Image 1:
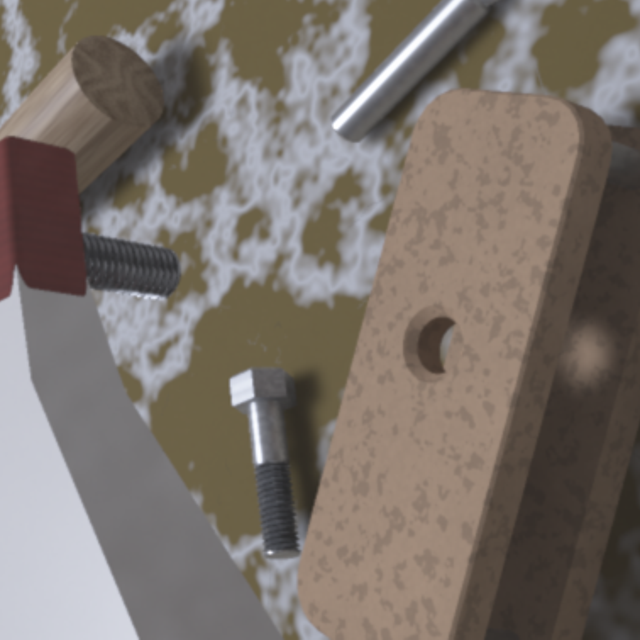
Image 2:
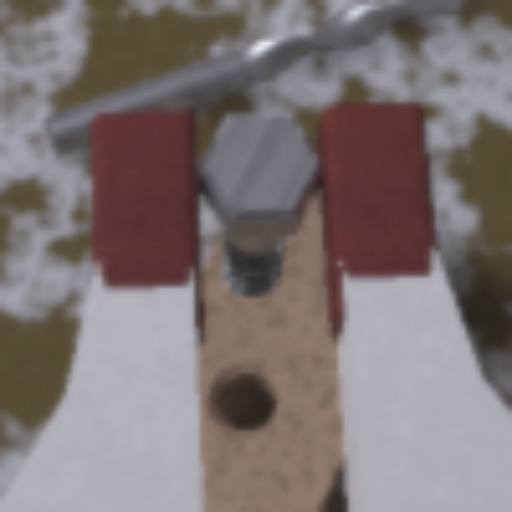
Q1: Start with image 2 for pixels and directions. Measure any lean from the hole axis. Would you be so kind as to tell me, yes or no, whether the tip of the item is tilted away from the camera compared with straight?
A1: Yes

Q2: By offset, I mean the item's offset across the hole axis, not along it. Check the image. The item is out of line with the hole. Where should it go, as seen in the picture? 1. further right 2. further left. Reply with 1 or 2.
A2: 2

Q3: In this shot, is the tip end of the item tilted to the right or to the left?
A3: It's tilted to the left.

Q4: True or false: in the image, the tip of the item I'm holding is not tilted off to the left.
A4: False
